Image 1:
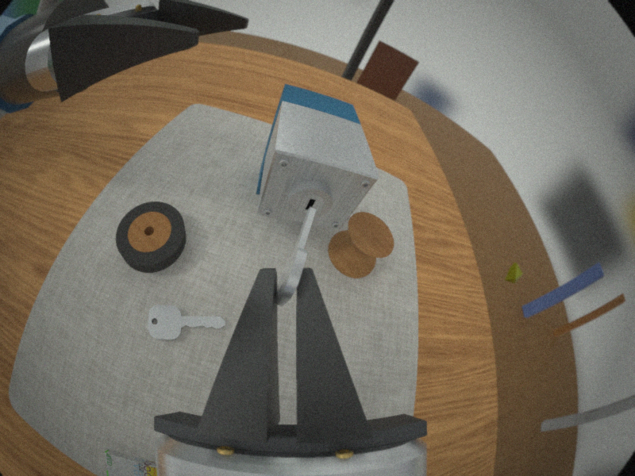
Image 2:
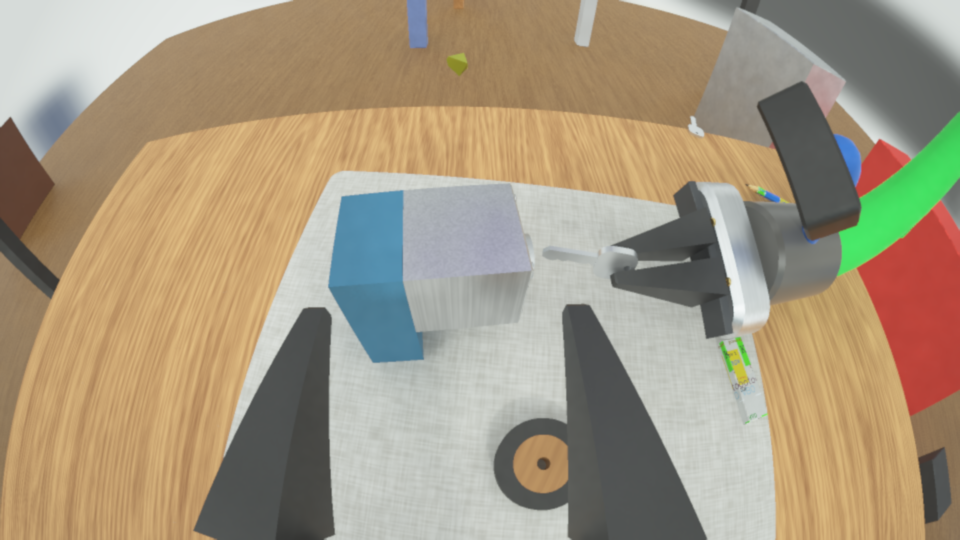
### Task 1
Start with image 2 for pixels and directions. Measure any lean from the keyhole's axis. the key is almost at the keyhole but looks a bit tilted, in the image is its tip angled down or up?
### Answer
its tip is angled up.
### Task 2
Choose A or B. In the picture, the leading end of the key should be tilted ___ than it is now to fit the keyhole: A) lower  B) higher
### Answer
A
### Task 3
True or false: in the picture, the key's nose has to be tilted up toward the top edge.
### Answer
False
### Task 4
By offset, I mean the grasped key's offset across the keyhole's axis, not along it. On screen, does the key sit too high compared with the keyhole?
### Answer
Yes
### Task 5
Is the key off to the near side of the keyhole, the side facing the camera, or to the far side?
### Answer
near
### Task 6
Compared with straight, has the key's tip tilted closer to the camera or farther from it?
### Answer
Farther from the camera.
